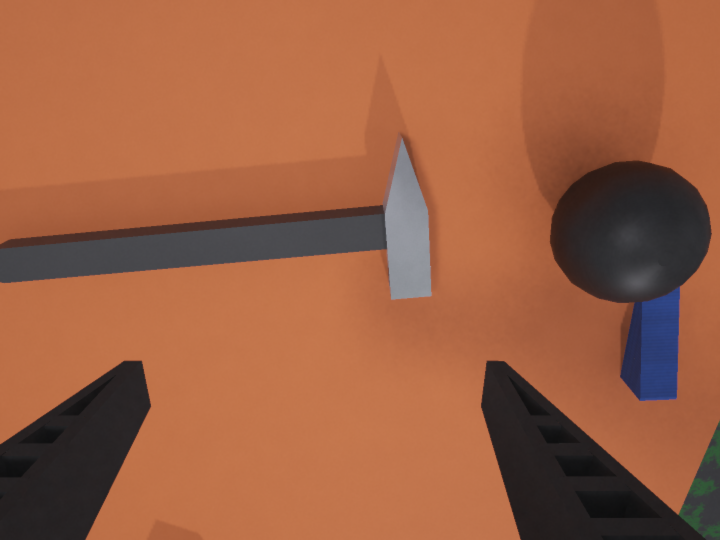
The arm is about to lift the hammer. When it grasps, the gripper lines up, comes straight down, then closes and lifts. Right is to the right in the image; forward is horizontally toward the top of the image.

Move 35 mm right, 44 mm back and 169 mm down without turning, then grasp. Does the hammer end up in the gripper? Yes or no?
Yes
